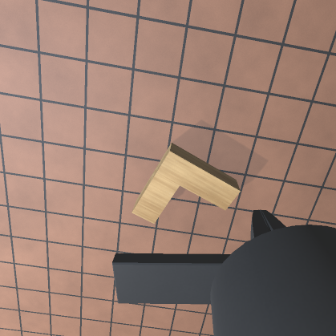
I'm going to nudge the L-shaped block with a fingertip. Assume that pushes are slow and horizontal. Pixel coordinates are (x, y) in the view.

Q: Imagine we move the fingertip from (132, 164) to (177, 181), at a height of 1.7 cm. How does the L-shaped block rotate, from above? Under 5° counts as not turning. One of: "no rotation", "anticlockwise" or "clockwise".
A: no rotation
